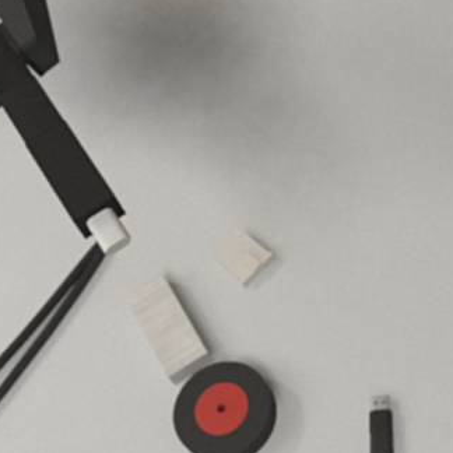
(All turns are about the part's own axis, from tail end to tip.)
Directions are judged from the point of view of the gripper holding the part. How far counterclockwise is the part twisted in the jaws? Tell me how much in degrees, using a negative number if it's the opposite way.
9.0

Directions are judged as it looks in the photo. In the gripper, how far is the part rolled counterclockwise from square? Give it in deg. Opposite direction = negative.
-9.0

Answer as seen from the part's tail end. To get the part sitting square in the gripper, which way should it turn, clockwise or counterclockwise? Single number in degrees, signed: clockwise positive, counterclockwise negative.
9.0

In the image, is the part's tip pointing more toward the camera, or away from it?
toward
